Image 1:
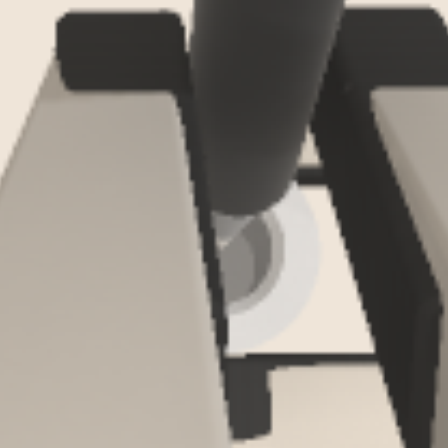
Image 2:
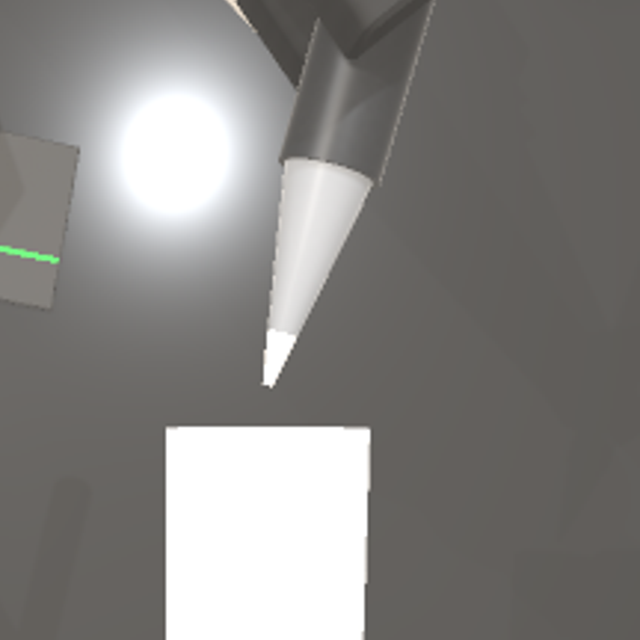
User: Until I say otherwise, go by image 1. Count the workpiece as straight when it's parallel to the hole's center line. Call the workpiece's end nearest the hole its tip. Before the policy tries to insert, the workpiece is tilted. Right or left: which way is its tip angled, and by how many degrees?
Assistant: Left, 2 degrees
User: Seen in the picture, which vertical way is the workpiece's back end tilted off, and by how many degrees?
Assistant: Up, 15°
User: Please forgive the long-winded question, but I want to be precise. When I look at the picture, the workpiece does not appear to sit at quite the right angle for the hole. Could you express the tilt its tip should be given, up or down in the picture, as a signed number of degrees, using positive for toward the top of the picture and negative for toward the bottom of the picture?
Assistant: +15°
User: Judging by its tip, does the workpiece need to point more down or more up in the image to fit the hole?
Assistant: up
